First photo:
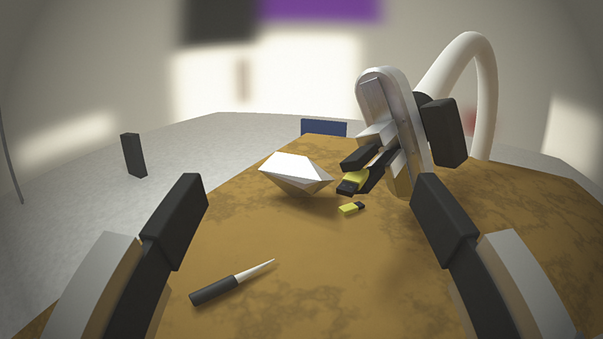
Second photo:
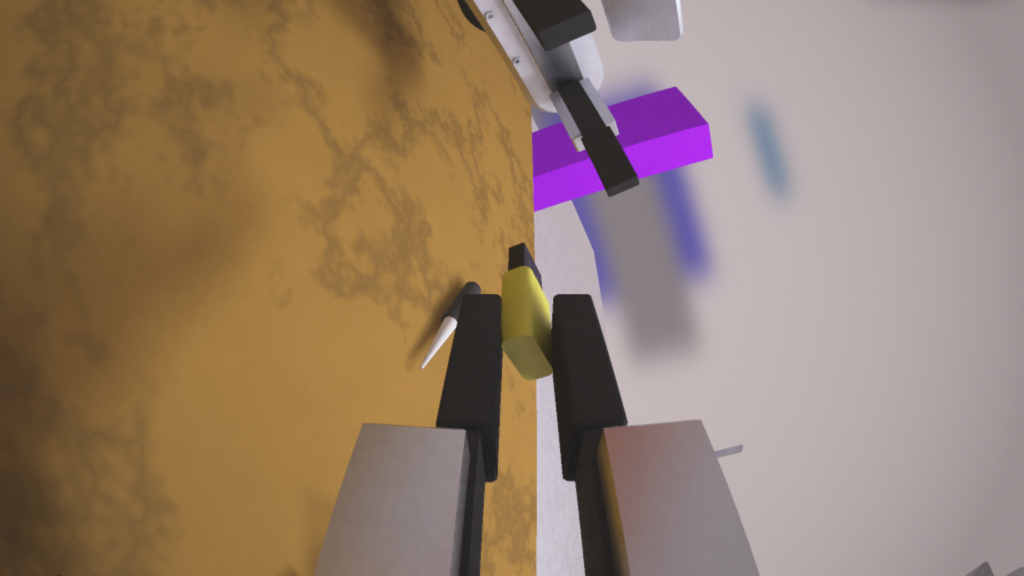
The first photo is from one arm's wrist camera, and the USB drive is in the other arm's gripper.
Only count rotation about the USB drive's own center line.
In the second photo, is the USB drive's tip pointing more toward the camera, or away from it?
away
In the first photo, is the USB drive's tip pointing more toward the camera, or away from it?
toward
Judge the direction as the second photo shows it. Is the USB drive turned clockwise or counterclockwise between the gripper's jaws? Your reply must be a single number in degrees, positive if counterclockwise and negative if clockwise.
24
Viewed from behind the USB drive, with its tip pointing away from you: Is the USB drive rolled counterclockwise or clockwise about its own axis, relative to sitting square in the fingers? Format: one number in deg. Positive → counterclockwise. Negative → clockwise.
24
